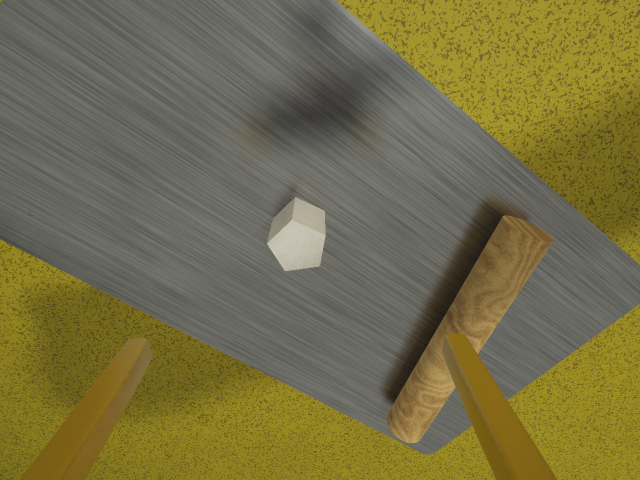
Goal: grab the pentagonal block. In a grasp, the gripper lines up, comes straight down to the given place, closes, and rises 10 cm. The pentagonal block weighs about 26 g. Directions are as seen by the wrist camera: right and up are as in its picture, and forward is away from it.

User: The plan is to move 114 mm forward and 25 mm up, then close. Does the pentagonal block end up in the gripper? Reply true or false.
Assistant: false

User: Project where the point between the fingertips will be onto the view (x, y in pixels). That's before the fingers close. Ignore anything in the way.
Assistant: (306, 261)
